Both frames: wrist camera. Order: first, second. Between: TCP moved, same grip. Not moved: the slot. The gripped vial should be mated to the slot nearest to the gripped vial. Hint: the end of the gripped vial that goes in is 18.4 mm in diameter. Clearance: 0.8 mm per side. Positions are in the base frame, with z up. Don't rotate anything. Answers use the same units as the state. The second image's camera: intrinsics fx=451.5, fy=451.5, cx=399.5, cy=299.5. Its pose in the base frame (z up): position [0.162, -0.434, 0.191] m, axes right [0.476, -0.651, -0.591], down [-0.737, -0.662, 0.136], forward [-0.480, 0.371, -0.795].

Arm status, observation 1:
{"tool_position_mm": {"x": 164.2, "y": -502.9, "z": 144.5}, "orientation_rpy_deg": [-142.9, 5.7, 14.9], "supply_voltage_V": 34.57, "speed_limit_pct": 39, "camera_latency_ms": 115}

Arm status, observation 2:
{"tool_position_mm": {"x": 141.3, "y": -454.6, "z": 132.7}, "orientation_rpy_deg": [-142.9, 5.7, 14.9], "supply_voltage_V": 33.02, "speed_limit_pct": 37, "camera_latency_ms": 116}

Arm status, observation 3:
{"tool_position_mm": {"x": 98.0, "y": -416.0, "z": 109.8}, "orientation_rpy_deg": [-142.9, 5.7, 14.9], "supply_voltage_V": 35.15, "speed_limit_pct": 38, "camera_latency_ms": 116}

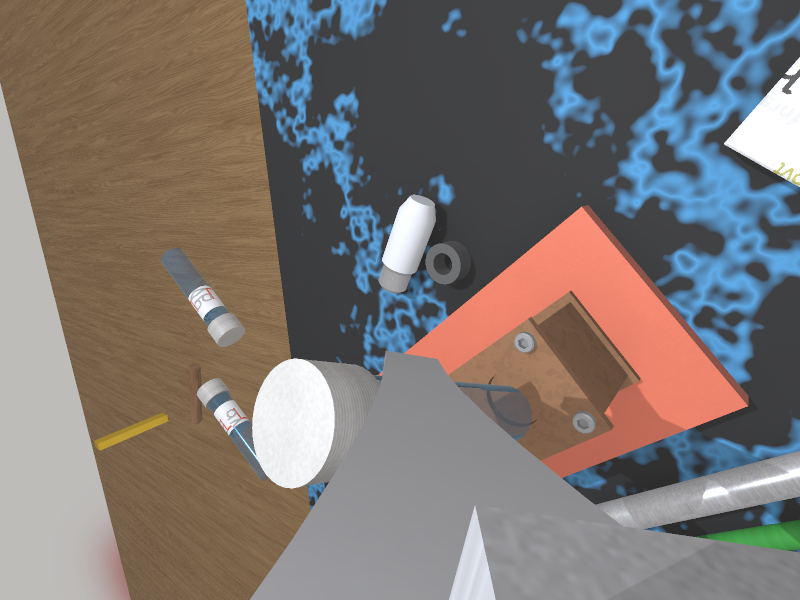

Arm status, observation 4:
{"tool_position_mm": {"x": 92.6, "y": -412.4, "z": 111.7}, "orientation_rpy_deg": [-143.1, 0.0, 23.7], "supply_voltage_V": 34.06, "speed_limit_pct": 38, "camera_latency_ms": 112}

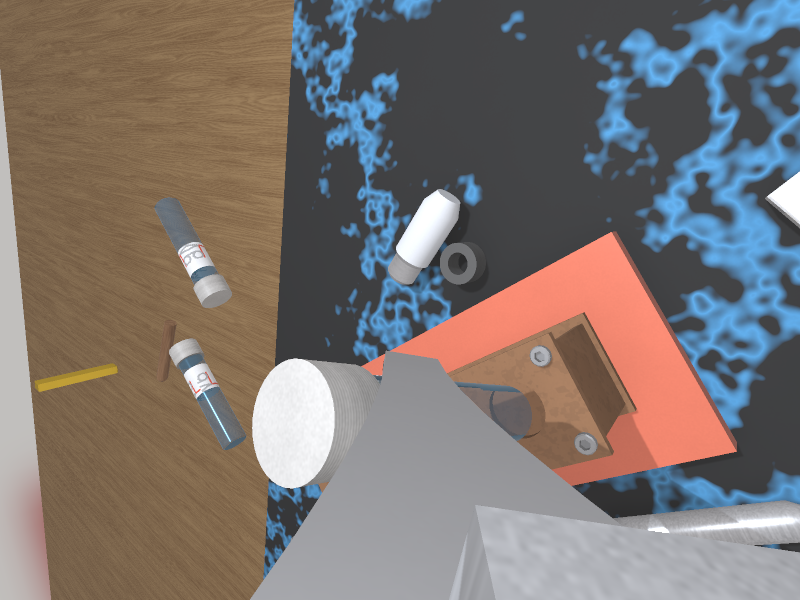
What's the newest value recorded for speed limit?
38%
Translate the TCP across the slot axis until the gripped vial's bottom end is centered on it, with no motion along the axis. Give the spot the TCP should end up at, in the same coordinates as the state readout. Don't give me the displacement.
{"x": 93.2, "y": -413.6, "z": 111.7}
